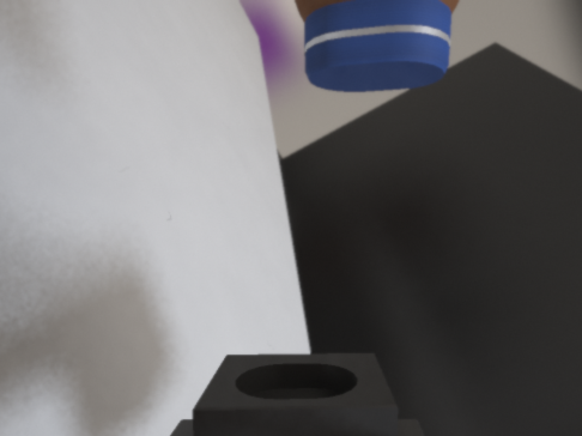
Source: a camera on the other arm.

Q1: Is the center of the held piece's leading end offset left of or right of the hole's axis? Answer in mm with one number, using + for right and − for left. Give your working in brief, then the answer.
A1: Tip at (374, 78), hole at (296, 379)
Gap along the axis ≈ 61.3 mm
Pushed straight in, it lands at (368, 385)
Its miss has a component of 71.9 px right
Scale that way ≈ 4.59 px/mm
Offset = 71.9 / 4.59 = 15.7 mm
=> 15.7

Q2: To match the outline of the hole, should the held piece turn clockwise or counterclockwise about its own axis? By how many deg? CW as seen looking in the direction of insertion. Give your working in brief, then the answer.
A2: Across its tip, its midline runs from (311, 83) to (443, 73)
Matched to the hole, that would run from (308, 78) to (440, 79)
So it's rolled about 17° clockwise
=> 17° counterclockwise

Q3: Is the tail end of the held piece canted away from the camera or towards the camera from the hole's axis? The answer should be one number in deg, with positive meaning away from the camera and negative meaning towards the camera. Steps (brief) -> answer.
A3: If it were straight, the held piece would be seen about 107° from end-on
It's seen about 105° from end-on
Its tail end leans 107 - 105 = 2° towards the camera, so its tip points away from the camera
=> -2

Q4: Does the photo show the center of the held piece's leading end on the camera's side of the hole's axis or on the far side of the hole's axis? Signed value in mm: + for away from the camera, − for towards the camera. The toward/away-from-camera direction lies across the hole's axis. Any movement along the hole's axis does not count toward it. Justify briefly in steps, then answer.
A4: Tip at (374, 78), hole at (296, 379)
Gap along the axis ≈ 61.3 mm
Pushed straight in, it lands at (368, 385)
Its miss has a component of 5.8 px towards the camera
Scale that way ≈ 1.82 px/mm
Offset = 5.8 / 1.82 = 3.2 mm
=> -3.2
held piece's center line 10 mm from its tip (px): (376, 19)
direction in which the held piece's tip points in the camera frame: [0.00, 0.98, 0.21]
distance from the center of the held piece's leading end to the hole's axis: 16.0 mm
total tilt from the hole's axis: 2°
